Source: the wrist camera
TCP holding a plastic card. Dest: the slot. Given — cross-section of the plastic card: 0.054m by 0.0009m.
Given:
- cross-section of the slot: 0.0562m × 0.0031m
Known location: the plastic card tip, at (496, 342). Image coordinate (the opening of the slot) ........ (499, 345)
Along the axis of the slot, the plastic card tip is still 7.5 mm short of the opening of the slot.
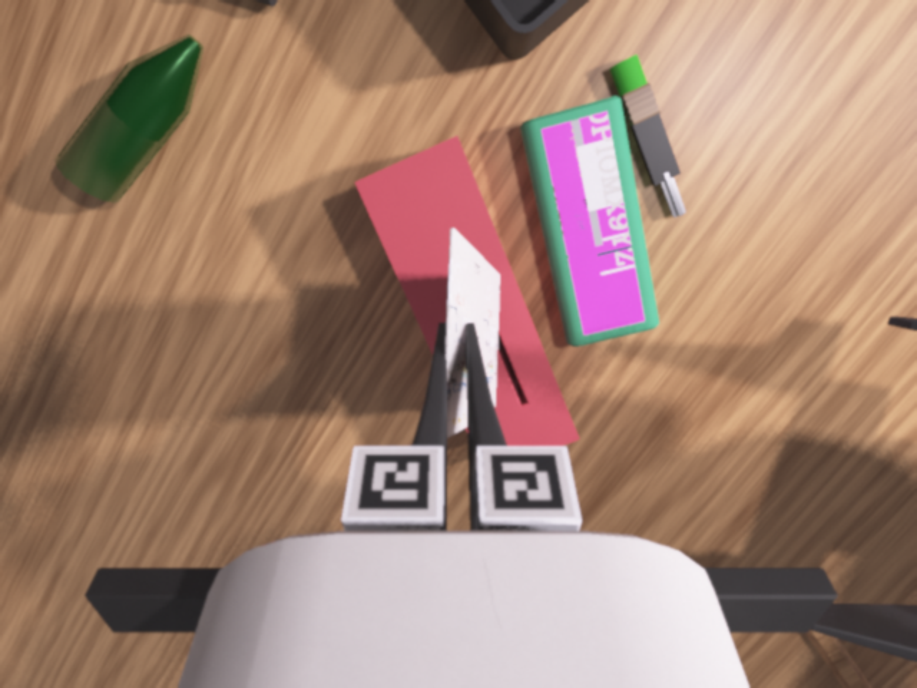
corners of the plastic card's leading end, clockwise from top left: (498, 278), (500, 278), (495, 406), (493, 406)
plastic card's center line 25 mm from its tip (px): (486, 340)
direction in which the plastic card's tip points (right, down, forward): [0.22, 0.03, 0.97]
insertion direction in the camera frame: [0.04, -0.25, 0.97]
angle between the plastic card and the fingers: 42 degrees
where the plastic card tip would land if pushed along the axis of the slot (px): (496, 337)
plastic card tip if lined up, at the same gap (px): (500, 350)
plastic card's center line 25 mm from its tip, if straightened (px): (499, 360)

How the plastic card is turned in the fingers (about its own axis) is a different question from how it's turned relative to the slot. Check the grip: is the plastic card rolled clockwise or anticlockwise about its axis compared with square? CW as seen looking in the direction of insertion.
clockwise

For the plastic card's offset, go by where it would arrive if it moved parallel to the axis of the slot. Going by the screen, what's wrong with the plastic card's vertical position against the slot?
It's high

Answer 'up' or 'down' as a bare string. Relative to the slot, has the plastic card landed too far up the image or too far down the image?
up

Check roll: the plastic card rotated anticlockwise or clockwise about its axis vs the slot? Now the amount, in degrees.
23 degrees clockwise

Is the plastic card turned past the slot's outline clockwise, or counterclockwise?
clockwise

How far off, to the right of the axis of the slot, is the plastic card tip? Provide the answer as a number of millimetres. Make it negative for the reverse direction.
-1.6

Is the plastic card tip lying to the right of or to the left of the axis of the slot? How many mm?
1.6 mm left

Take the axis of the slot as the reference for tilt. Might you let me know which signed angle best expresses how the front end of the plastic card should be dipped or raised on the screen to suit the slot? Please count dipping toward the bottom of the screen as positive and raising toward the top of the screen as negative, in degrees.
-16°
